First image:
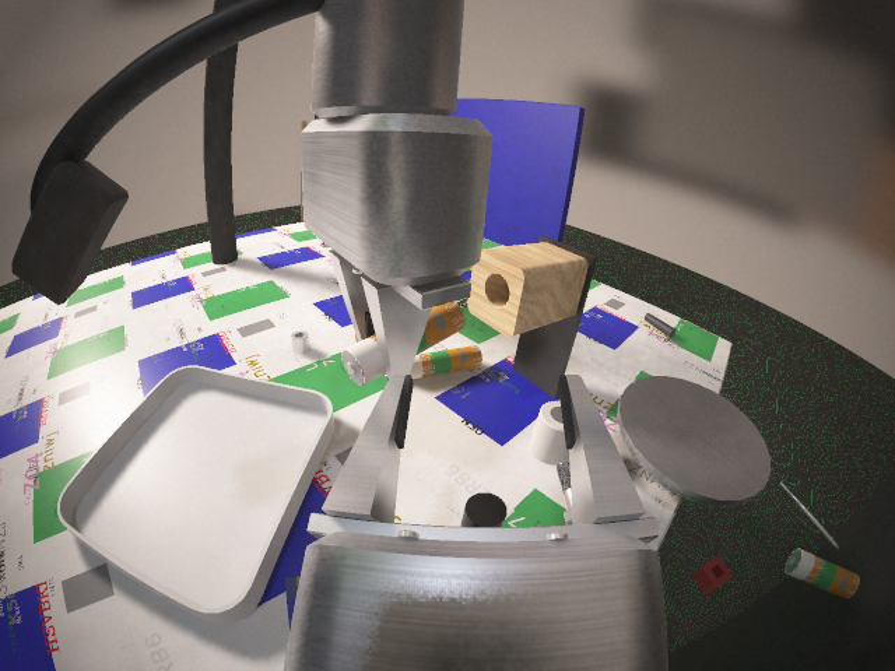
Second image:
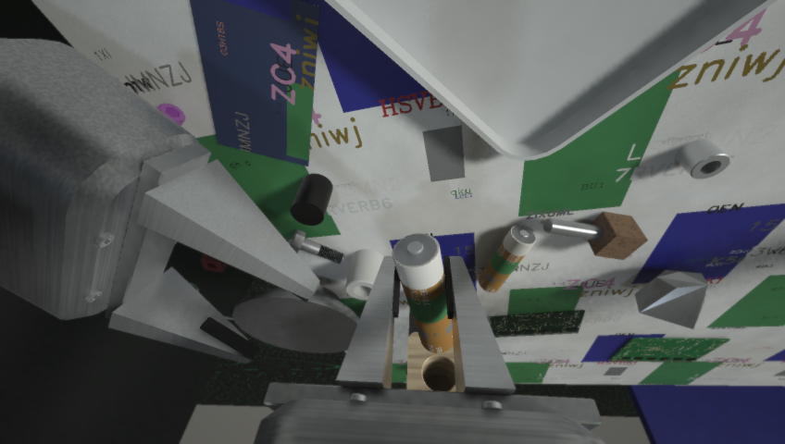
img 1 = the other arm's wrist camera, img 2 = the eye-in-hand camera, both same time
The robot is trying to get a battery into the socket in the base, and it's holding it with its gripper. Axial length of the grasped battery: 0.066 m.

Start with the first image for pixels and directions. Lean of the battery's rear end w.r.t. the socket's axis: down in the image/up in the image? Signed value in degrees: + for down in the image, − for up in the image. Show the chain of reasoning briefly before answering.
Tip at (453, 315)
50 mm back along its center line: (378, 354)
If it were straight, that would be at (369, 337)
The difference has a component of 18.7 px down in the image
At about 2.13 px/mm, that's 18.7 / 2.13 = 8.8 mm
Its rear end leans asin(8.8 / 50) = 10° that way, so its tip points up in the image
Final answer: 10

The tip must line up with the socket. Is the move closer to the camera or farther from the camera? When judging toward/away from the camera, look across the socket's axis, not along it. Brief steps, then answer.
The first image: tip at (453, 315), socket at (496, 290)
The second image: tip at (437, 336), socket at (439, 373)
Let g be the gap along the axis, d the offset away from the first image's camera, and s the offset downward in the first image
s ≈ 7.7 mm
In the first image it looks 25.8 mm out along the axis: 0.74 g + 0.67 d - 0.02 s = 25.8
In the second image it looks -3.2 mm across the axis (right is positive): 0.74 d - 0.67 s = -3.2
Solving: g = 32.7 mm, d = 2.6 mm
Final answer: Closer

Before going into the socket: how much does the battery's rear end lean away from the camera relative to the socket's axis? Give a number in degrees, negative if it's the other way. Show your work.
Tip at (453, 315)
50 mm back along its center line: (378, 354)
If it were straight, that would be at (369, 337)
The difference has a component of 3.2 px closer to the camera
At about 0.81 px/mm, that's 3.2 / 0.81 = 4.0 mm
Its rear end leans asin(4.0 / 50) = 5° that way, so its tip points farther from the camera
Final answer: -5
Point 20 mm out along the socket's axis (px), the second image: (441, 361)
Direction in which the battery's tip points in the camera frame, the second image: [0.23, 0.75, 0.62]
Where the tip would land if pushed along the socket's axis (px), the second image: (435, 358)
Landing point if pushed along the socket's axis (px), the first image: (496, 304)
